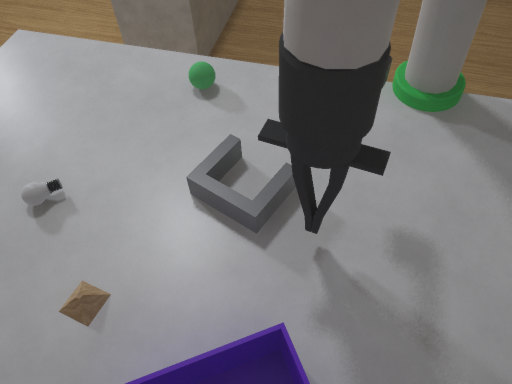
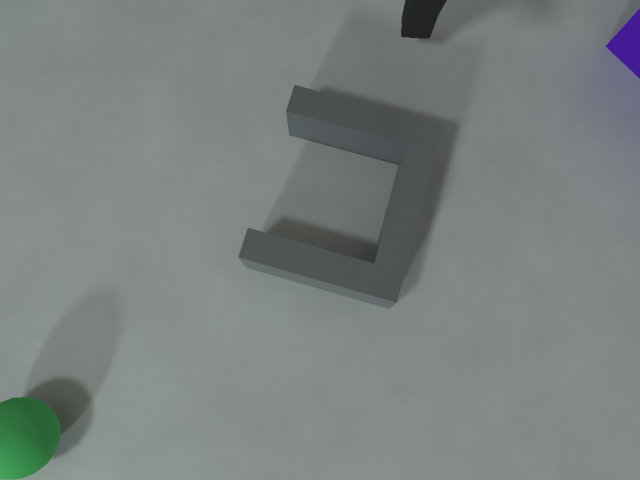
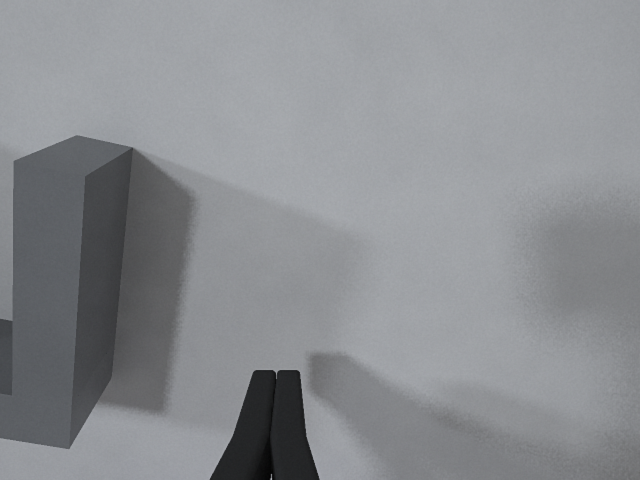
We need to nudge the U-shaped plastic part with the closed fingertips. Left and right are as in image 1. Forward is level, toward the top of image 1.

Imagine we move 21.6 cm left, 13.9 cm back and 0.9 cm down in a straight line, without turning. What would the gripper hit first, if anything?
Nothing
